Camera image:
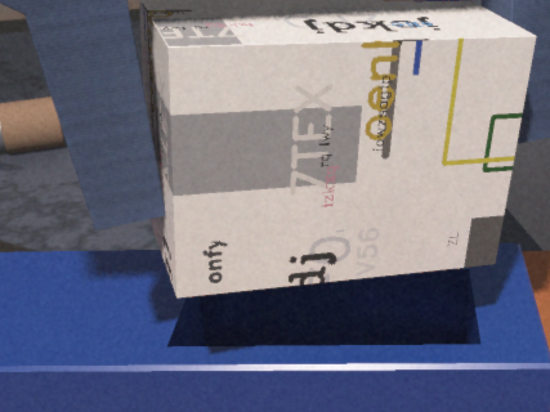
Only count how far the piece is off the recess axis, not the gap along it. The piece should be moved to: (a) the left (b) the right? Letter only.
b
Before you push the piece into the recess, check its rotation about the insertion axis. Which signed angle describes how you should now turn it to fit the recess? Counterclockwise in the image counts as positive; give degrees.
-21.2°
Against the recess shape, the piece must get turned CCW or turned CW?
CW
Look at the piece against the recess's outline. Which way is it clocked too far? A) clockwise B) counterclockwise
B
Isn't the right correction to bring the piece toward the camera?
No
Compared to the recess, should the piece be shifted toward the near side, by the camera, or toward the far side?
Toward the far side, 5.4 mm.
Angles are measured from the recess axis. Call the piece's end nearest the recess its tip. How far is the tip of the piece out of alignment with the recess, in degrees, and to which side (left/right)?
6.0 degrees, left
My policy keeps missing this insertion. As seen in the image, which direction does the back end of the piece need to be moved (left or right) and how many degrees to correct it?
Left, 6.0 degrees
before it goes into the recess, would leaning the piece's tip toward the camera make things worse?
no
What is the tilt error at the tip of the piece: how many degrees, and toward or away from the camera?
1.7° away from the camera
